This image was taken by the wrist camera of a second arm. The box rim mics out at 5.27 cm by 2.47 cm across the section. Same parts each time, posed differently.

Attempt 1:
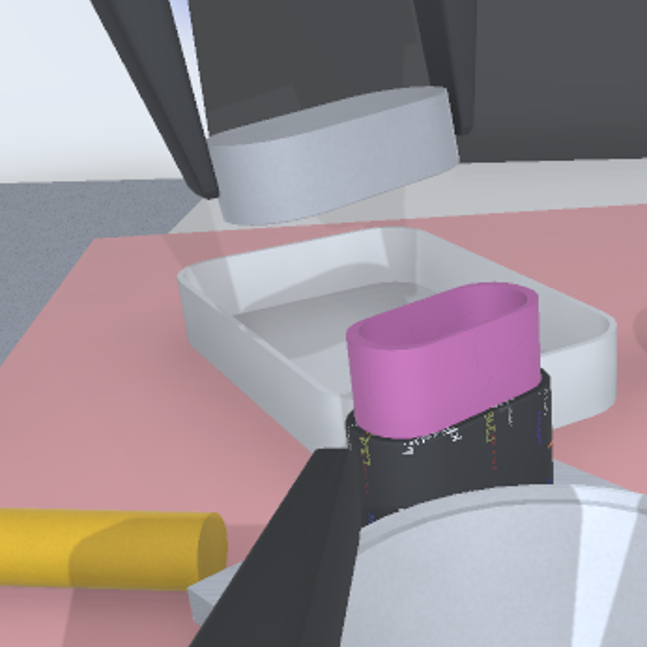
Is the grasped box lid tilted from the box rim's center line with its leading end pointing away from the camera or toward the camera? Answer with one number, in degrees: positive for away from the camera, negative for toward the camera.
-2
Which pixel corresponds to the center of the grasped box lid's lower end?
[345, 188]
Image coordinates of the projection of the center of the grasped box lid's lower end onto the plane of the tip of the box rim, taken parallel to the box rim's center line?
[359, 322]

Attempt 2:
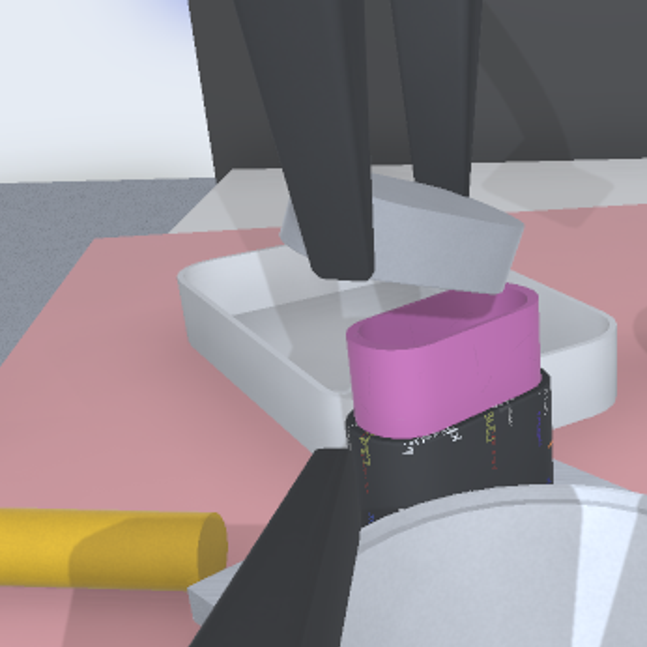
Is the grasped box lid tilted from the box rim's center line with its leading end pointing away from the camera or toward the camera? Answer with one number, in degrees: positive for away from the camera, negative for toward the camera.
-6
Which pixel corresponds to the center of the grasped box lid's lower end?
[397, 264]
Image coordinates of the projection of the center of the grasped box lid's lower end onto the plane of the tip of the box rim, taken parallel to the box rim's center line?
[402, 329]

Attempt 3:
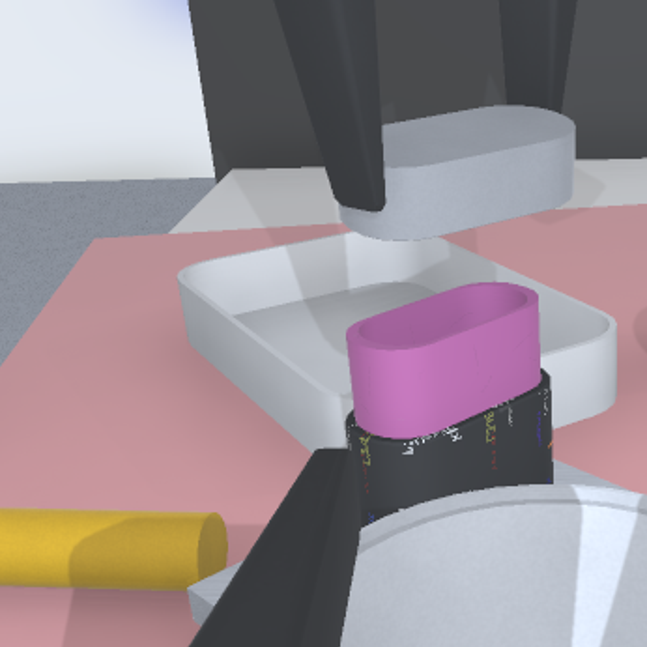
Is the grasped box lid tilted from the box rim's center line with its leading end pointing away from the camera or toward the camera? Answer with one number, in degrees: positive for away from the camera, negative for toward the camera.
+6
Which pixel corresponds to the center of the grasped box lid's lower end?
[459, 203]
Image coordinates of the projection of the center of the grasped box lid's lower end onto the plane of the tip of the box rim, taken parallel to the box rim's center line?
[465, 305]

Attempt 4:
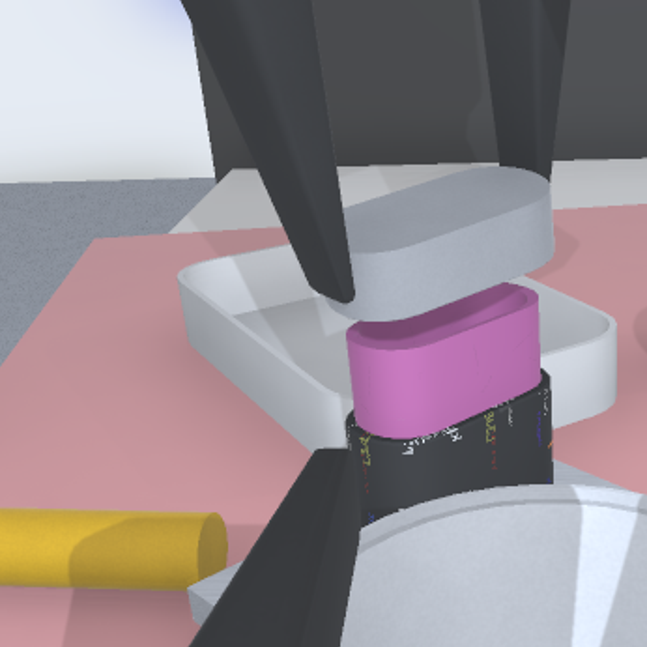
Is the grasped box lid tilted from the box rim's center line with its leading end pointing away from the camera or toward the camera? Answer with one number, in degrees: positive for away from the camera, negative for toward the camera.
+7
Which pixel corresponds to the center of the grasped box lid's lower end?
[443, 272]
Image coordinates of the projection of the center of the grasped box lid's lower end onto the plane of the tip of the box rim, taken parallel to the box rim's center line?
[445, 313]

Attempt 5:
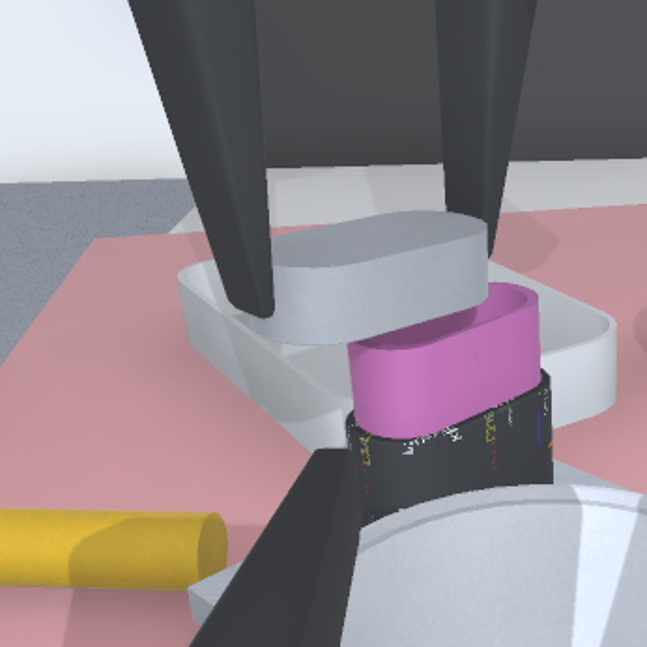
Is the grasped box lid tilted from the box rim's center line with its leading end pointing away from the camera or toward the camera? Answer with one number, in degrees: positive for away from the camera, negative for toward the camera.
-2
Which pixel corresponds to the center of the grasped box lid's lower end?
[375, 308]
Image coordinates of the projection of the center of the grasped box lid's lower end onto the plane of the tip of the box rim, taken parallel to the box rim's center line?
[378, 339]

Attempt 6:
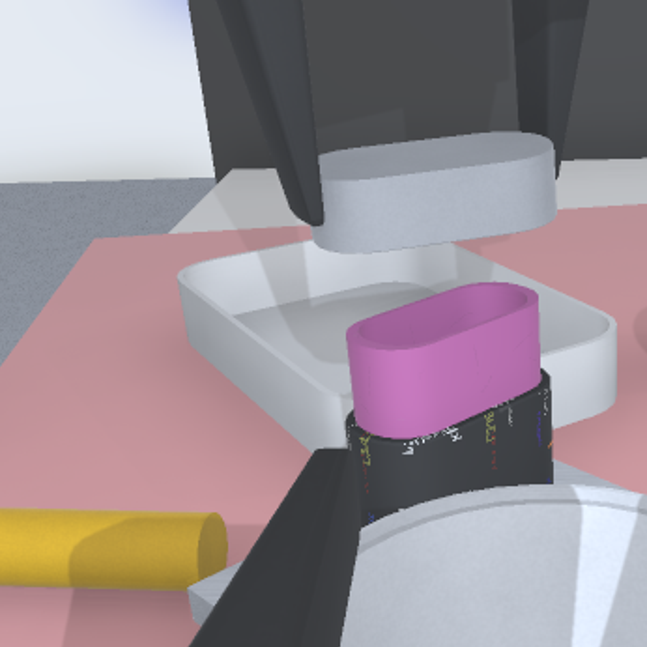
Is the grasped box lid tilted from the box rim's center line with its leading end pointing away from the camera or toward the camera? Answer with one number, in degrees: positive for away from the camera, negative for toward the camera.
+1
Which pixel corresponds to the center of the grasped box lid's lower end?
[436, 224]
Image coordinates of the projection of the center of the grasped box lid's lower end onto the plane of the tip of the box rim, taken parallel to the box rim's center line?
[442, 307]
